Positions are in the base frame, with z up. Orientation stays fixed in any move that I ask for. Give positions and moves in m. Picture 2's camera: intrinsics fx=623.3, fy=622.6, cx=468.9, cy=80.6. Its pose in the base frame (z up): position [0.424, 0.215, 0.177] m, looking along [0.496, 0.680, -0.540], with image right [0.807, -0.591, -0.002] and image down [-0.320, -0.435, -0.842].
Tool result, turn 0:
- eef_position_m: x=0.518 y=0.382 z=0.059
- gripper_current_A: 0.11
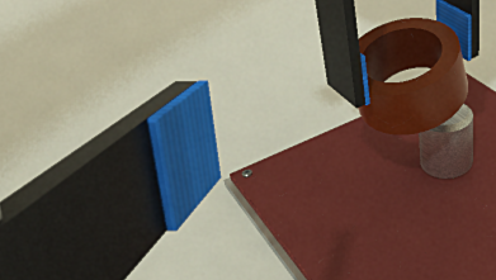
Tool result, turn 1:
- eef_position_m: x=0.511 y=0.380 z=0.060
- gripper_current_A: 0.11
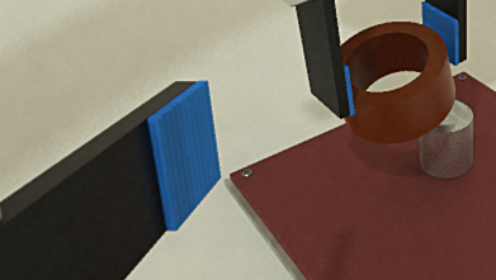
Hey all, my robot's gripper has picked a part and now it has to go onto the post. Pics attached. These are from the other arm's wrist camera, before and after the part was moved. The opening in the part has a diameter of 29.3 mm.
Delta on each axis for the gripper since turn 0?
x=-0.007 y=-0.002 z=0.001

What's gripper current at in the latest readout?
0.11 A

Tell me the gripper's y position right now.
0.380
